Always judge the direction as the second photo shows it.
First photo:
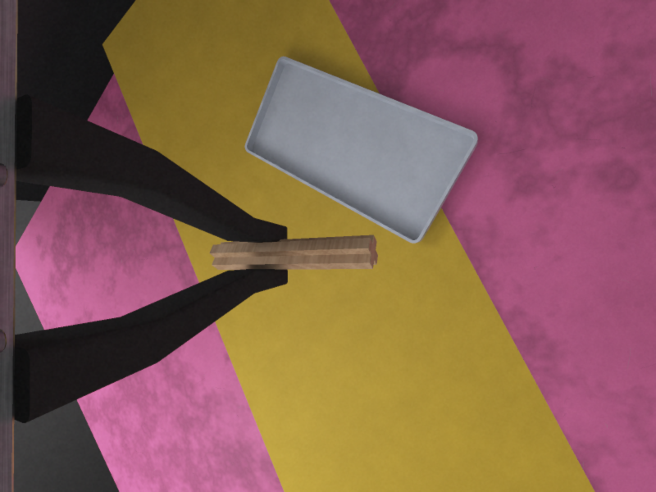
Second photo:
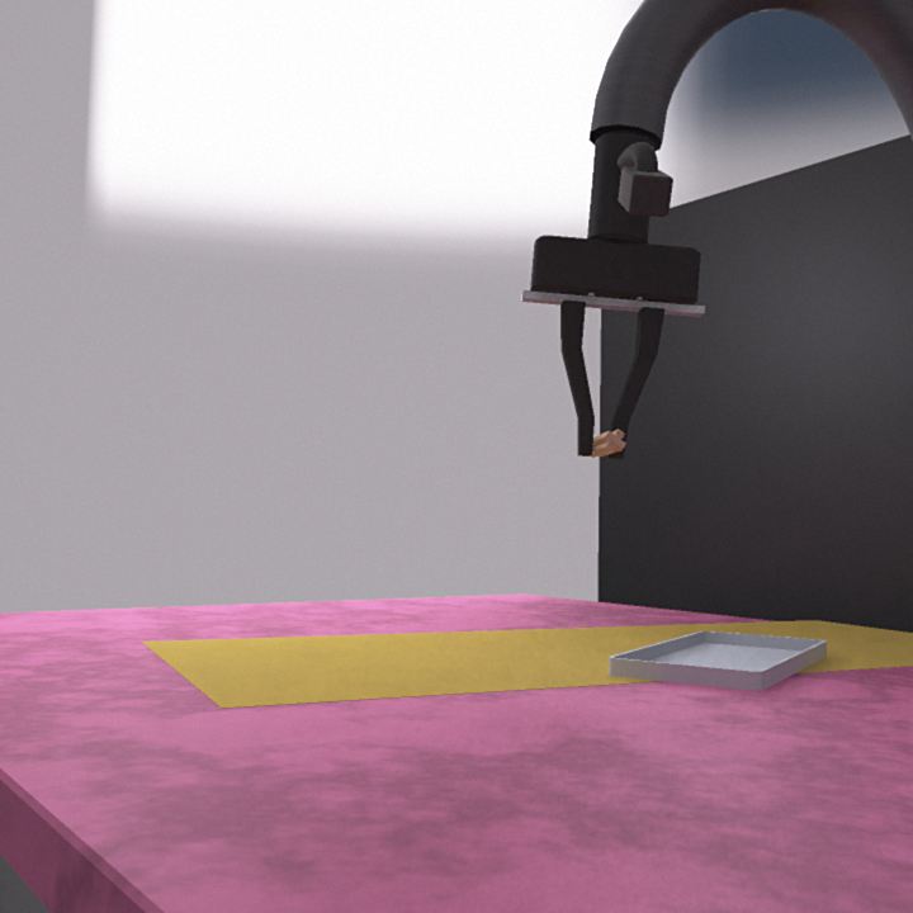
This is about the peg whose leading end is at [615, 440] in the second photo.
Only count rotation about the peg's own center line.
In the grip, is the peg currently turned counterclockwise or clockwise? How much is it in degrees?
31 deg clockwise

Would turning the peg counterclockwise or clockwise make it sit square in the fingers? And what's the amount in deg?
31 deg counterclockwise
